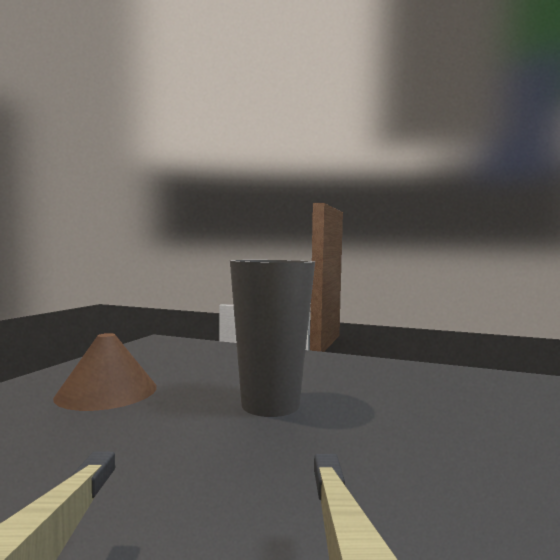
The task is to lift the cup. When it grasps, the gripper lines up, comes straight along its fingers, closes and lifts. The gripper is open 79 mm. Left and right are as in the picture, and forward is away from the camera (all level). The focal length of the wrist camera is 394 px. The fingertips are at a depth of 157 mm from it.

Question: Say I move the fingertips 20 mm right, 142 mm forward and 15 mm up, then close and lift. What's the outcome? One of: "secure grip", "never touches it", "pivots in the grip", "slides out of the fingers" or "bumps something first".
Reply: secure grip

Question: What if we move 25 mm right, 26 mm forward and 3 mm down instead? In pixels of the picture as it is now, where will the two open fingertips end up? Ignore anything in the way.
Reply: (193, 437) and (362, 439)

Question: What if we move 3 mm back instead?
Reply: (112, 464) and (314, 466)

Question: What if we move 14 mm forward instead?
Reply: (129, 443) and (311, 445)

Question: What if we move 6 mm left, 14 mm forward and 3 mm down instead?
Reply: (115, 449) and (297, 451)
